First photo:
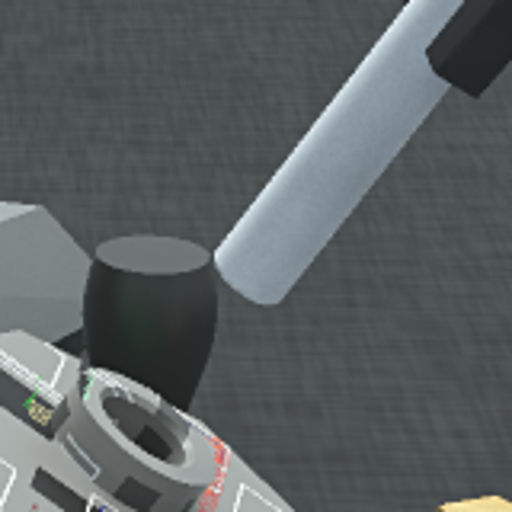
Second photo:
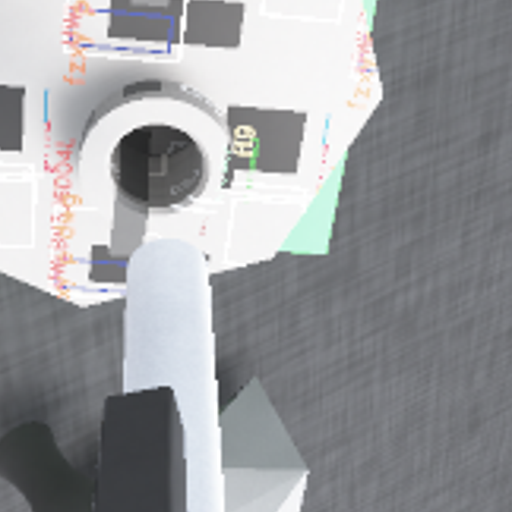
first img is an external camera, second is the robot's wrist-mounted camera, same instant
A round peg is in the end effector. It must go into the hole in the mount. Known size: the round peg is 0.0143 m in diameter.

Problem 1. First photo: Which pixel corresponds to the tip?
(243, 282)

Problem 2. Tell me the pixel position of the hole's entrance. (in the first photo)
(147, 426)

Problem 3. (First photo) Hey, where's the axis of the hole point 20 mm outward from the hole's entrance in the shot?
(213, 343)

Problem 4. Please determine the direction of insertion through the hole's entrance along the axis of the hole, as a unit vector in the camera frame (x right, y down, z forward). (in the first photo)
[-0.57, 0.73, 0.37]

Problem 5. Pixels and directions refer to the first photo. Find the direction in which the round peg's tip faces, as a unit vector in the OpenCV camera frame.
[-0.57, 0.74, 0.36]

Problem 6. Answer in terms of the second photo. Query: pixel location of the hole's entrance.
(156, 169)

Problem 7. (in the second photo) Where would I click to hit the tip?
(167, 269)

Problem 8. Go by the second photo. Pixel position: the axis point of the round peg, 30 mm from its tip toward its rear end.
(169, 372)

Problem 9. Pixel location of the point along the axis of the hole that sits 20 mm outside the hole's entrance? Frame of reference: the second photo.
(157, 220)

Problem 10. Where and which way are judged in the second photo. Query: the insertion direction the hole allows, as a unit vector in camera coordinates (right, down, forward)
[-0.01, -0.55, 0.83]

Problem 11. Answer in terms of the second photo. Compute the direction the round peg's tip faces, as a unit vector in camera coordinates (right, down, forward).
[-0.01, -0.57, 0.82]

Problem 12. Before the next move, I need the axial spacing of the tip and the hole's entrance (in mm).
31.4 mm

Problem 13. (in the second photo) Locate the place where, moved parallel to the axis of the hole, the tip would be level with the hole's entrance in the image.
(166, 184)

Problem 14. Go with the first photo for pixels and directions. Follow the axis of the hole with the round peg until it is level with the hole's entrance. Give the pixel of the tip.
(140, 413)

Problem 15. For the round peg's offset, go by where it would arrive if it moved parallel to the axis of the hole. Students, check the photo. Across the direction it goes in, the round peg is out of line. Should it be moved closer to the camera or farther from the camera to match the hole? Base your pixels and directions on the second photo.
Closer

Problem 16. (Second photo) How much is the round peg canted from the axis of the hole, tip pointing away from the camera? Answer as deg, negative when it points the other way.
-0.9

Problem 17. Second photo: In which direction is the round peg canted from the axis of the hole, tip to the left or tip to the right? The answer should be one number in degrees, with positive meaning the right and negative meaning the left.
0.0
